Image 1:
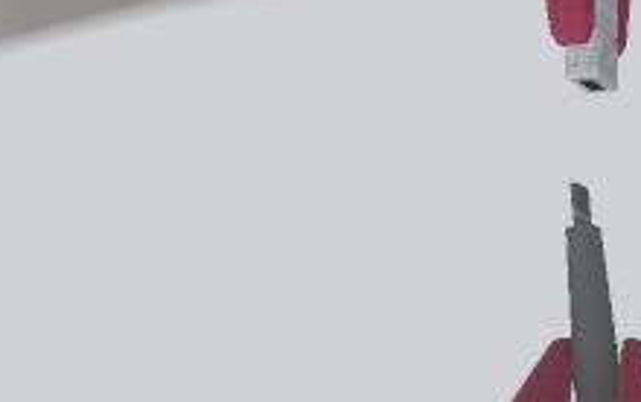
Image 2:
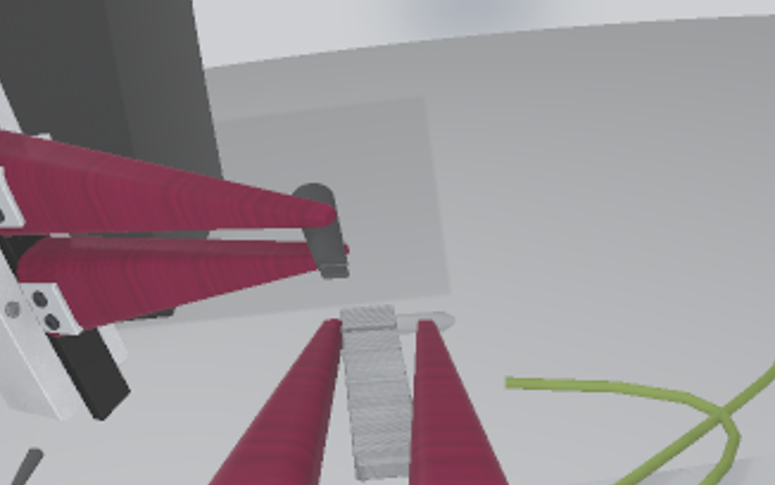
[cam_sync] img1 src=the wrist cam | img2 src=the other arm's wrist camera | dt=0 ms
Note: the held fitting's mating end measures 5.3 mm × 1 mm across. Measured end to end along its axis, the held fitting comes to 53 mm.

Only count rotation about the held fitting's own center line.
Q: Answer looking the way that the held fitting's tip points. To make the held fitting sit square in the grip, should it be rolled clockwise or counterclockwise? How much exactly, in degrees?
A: 17 degrees clockwise

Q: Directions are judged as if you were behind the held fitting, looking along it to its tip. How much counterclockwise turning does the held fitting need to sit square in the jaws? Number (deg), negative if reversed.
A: -17

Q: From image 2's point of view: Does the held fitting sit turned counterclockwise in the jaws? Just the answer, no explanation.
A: No

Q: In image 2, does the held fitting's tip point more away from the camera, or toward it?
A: Toward
